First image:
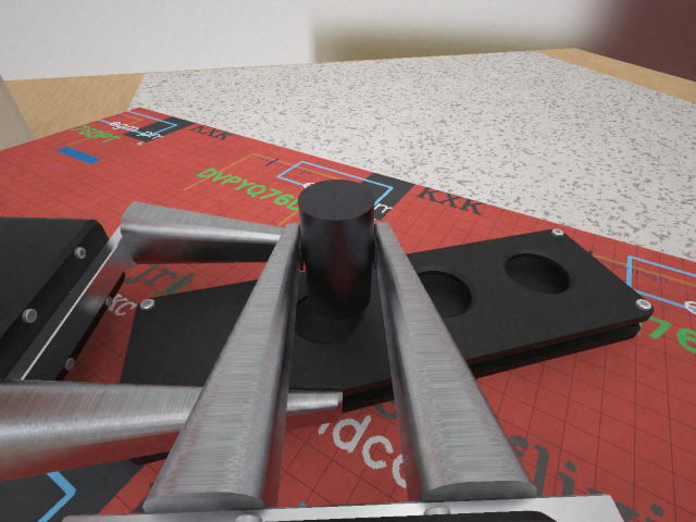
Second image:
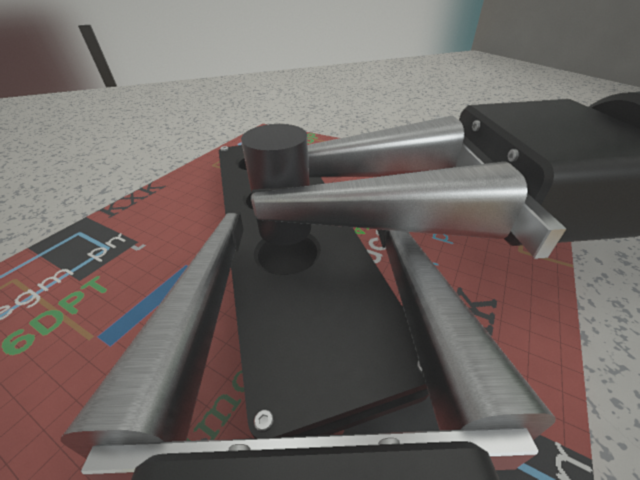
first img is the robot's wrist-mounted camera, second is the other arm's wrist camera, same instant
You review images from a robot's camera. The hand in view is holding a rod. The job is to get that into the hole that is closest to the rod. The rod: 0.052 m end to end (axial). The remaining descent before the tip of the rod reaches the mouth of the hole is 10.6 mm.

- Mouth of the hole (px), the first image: (325, 311)
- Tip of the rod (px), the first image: (339, 295)
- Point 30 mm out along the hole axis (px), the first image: (323, 264)
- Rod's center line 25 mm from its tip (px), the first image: (338, 254)
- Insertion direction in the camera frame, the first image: [-0.01, 0.77, 0.64]
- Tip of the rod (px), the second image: (285, 228)
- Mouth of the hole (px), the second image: (287, 250)
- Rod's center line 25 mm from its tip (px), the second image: (280, 189)
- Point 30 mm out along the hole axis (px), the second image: (281, 205)
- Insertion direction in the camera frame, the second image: [0.03, 0.76, 0.65]
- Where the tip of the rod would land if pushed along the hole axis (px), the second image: (287, 242)
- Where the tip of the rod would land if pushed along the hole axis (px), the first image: (339, 311)

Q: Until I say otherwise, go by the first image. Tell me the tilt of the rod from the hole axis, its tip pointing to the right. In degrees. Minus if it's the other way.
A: +1

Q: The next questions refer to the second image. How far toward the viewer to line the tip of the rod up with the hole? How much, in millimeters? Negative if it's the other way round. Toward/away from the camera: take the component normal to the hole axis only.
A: +6.6

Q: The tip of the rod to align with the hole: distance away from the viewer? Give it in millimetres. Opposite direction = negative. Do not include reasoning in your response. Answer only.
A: -6.6
